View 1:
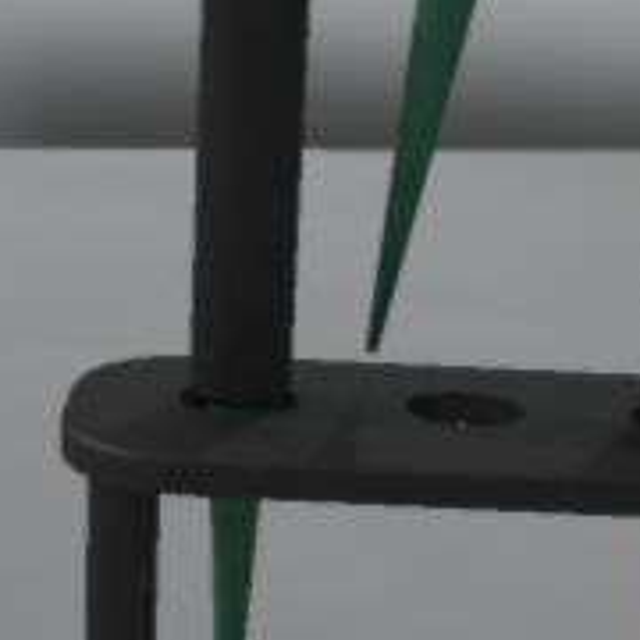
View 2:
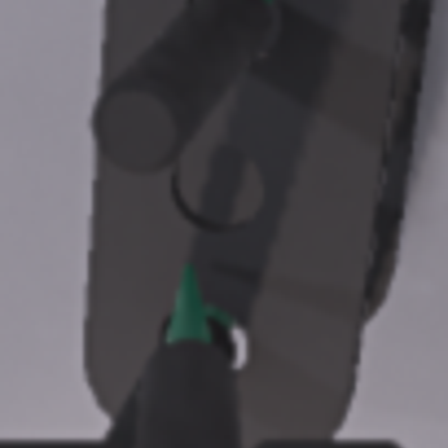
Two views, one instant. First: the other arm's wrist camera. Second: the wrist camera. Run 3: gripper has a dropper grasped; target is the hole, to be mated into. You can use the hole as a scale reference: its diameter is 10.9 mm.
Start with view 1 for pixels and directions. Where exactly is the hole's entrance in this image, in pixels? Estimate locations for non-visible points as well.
(464, 408)
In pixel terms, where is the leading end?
(371, 350)
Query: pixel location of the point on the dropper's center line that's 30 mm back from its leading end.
(440, 26)
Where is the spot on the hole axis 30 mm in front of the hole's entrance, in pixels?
(492, 65)
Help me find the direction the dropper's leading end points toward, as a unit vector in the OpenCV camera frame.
[-0.15, 0.81, 0.57]
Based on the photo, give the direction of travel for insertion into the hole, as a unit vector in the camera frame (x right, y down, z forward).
[-0.04, 0.93, 0.38]
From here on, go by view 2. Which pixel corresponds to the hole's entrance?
(216, 188)
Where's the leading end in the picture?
(188, 268)
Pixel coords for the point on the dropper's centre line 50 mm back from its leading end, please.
(188, 416)
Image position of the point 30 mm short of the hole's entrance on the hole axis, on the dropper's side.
(155, 282)
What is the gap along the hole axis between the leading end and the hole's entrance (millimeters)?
4.5 mm
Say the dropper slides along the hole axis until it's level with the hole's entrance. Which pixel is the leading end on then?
(197, 255)
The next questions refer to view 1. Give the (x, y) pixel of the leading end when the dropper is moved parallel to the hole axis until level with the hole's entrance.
(368, 399)
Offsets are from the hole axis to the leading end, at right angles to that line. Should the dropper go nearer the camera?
Yes
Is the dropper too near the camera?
No
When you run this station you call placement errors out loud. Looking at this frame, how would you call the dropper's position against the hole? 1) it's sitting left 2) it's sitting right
1
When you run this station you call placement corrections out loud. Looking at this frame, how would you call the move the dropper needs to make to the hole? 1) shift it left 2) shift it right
2
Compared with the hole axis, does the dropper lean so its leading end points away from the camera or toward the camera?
Away
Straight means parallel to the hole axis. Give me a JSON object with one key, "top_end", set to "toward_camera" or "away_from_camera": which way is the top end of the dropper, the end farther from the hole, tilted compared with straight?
{"top_end": "toward_camera"}
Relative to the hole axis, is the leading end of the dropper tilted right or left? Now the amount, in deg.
Left, 8°
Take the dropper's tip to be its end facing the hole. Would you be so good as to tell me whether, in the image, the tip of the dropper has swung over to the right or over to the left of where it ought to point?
It has swung 8° over to the left.
